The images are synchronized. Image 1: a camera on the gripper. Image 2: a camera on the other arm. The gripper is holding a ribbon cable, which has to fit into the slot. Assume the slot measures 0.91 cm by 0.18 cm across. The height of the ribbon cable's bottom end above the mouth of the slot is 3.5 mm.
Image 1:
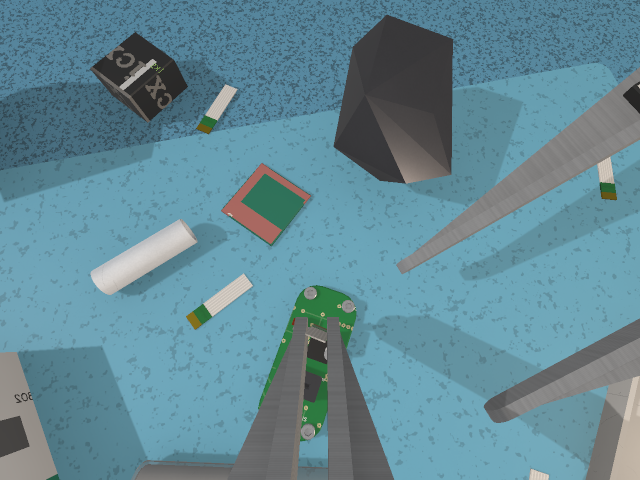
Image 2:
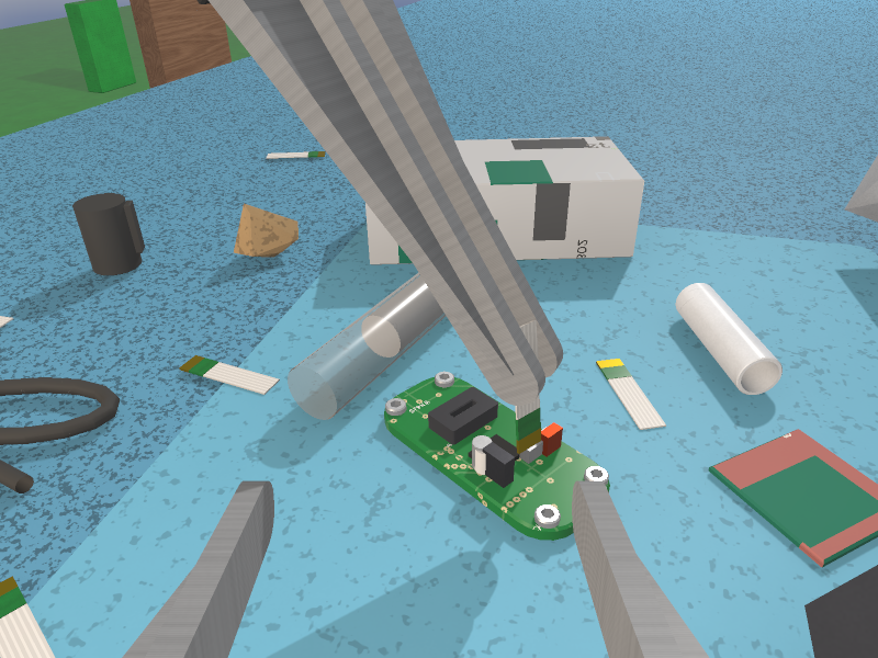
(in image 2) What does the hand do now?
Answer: Swing the ribbon cable's tail end 5° right and 8° towards the camera, pivoting on its tip. Turn it 2° counterclockwise, as seen from its tail end. Shift the ribbon cable 18.0 mm left and 18.6 mm away from the camera. Then slide it straight in.
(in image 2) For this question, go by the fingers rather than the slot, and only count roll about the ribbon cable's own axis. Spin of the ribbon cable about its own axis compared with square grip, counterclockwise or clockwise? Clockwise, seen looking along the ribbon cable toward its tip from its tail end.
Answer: clockwise
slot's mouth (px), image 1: (299, 383)
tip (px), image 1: (322, 327)
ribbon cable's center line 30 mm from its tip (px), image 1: (315, 336)
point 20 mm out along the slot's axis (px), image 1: (296, 390)
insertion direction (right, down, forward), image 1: [-0.02, 0.27, 0.96]
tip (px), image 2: (529, 446)
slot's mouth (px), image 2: (463, 408)
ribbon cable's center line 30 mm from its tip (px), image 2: (525, 341)
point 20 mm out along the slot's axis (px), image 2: (463, 349)
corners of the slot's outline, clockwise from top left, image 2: (449, 413), (472, 399), (477, 402), (454, 416)
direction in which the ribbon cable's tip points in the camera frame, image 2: [0.08, 0.91, 0.41]
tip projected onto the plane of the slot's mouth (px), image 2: (528, 456)
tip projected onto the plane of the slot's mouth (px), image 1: (321, 328)
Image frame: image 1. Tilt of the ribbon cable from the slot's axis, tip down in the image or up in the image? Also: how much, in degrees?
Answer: up, 7°
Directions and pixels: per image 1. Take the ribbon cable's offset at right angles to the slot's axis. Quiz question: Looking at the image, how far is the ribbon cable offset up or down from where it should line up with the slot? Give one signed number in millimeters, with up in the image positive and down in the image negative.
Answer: +23.8 mm
